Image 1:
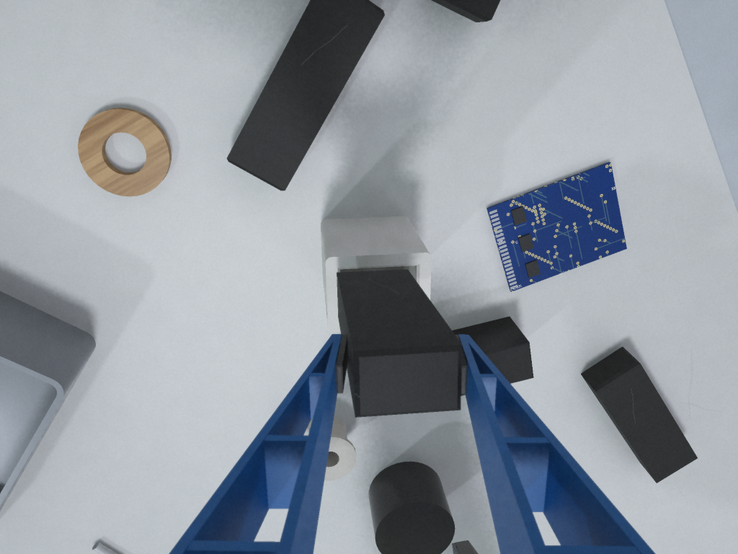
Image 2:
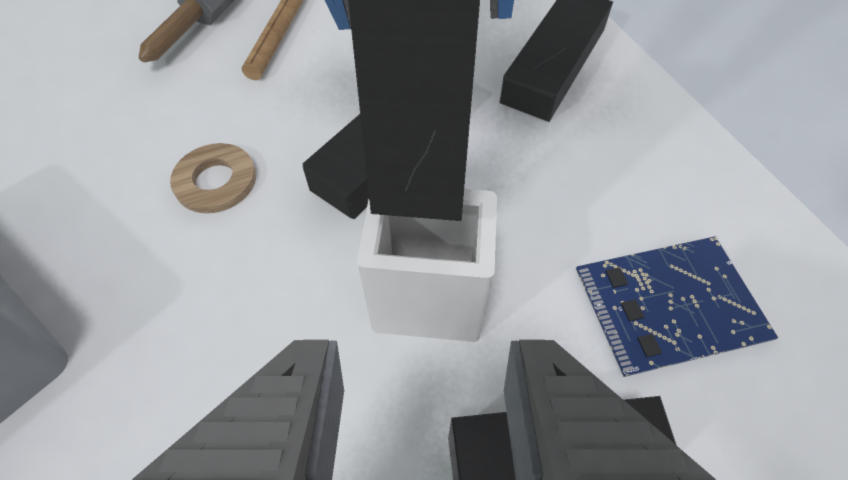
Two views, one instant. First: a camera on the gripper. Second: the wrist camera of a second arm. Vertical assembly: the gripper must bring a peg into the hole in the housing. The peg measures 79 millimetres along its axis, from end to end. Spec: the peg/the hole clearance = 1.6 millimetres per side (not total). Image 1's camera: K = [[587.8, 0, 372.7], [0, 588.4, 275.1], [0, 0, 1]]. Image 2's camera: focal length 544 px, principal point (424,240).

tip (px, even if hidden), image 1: (372,292)
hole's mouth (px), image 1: (379,293)
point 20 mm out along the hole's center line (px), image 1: (386,316)
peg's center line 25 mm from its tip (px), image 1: (381,313)
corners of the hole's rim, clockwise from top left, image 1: (340,270), (417,266), (416,315), (341,319)
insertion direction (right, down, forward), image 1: [-0.12, -0.37, 0.92]
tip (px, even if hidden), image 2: (419,199)
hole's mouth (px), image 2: (429,227)
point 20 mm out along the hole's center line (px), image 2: (430,186)
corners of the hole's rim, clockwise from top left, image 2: (386,196), (479,204), (476,260), (377,252)
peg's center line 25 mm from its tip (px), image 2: (418,131)
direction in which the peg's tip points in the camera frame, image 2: [0.00, 0.64, 0.77]
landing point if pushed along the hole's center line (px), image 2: (419,215)
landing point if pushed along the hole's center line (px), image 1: (369,283)

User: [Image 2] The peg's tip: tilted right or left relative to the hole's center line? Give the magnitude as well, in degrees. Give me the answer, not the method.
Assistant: 0°

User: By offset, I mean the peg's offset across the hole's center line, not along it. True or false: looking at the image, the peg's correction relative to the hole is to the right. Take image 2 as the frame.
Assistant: True

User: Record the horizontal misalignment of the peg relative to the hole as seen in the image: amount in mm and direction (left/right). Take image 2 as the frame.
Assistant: 3.1 mm left

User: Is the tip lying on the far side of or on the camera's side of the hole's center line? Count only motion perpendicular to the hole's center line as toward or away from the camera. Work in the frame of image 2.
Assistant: far side

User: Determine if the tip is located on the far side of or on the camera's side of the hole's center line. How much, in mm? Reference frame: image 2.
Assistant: 4.4 mm to the far side

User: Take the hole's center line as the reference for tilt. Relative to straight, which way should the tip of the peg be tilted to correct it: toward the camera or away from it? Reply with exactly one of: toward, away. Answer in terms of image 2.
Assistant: away

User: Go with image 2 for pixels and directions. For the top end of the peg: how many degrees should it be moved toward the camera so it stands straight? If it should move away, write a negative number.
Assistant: +8°
